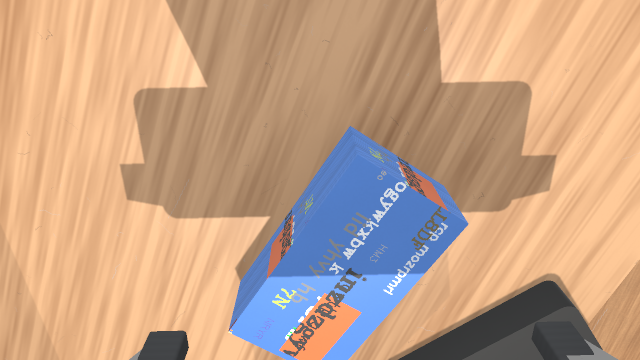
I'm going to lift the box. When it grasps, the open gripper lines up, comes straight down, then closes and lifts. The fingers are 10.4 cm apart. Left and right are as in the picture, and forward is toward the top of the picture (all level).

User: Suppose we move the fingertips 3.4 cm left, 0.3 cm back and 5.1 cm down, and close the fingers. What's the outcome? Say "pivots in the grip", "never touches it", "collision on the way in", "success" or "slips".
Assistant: collision on the way in
